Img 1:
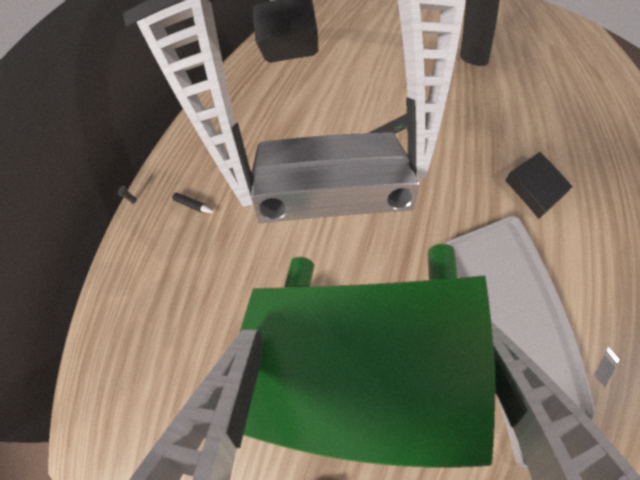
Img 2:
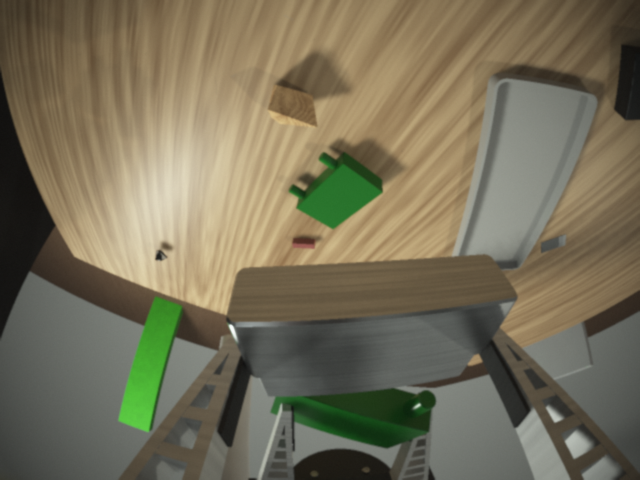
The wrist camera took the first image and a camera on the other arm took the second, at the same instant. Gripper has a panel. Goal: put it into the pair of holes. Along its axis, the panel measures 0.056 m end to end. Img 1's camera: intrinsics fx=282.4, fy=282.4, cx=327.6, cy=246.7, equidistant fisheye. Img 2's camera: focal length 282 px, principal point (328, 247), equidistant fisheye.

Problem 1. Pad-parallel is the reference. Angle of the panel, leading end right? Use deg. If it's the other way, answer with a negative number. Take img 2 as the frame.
9
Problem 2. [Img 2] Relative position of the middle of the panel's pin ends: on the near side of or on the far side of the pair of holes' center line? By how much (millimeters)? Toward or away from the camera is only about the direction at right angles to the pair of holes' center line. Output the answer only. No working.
Far side, 6.9 mm
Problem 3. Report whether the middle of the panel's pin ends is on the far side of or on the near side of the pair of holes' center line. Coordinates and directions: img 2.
Far side
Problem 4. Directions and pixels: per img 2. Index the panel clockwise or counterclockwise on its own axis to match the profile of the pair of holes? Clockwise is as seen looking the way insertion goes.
Clockwise
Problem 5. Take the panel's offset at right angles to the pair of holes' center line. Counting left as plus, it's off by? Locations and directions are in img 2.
-4.4 mm
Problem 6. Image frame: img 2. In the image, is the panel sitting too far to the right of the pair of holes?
Yes
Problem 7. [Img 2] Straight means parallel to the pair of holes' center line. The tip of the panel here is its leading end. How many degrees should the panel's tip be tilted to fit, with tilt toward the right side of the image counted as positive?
-15°
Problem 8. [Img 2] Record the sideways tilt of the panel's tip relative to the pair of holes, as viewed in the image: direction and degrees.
Right, 15°
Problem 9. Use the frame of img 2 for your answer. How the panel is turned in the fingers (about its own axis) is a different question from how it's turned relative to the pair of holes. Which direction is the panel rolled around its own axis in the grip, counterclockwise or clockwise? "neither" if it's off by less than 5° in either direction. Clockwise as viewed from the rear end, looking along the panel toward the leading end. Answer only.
Counterclockwise
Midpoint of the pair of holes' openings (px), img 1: (337, 203)
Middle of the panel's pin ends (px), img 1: (367, 257)
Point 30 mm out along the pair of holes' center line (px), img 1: (351, 275)
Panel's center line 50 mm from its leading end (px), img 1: (346, 431)
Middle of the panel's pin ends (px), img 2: (376, 384)
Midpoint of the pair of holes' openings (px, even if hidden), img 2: (365, 371)
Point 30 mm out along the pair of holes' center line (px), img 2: (357, 406)
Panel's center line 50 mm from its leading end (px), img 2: (337, 417)
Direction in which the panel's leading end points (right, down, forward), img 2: [0.25, -0.73, -0.64]
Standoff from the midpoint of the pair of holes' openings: 20.6 mm
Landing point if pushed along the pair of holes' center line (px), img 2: (385, 356)
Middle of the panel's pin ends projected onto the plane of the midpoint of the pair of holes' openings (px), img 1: (356, 211)
